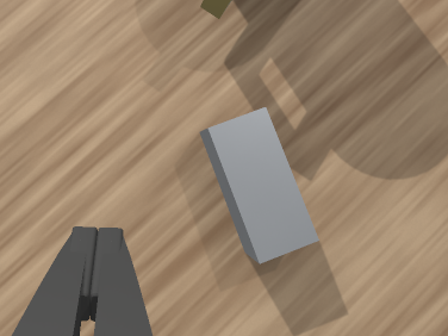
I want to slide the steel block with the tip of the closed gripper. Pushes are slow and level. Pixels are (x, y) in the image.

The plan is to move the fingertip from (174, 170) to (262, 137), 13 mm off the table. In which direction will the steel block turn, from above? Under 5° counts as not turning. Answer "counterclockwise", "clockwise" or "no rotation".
clockwise
